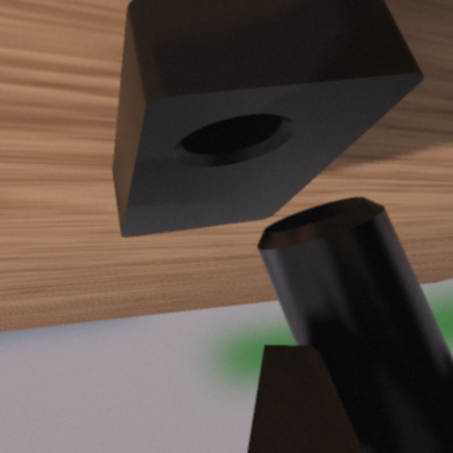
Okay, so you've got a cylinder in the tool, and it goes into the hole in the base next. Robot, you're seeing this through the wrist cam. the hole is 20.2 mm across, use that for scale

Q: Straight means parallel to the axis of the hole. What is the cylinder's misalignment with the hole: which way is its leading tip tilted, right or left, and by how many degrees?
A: Left, 6 degrees
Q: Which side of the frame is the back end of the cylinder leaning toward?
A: Right
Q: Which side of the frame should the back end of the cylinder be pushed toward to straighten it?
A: Left
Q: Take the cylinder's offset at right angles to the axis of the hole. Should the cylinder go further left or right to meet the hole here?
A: left
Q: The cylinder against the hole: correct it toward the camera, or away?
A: away
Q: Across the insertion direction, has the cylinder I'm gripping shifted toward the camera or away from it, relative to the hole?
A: It has shifted toward the camera.
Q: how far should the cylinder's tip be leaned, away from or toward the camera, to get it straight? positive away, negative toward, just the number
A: +20°
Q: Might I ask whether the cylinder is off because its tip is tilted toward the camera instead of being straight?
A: Yes
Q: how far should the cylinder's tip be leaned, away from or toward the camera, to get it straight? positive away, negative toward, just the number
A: +20°
